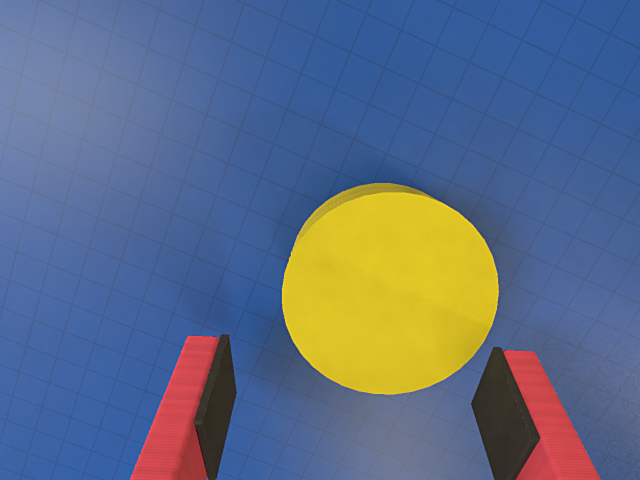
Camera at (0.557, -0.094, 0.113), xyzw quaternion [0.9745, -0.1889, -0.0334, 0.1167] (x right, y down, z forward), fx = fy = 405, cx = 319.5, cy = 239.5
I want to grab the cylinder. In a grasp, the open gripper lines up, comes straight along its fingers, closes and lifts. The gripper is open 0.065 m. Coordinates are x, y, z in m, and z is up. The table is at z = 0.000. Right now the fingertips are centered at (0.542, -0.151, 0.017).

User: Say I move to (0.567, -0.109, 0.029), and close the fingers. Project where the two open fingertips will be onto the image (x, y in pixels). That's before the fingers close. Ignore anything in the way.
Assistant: (245, 187) and (560, 200)

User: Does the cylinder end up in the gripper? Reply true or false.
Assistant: false
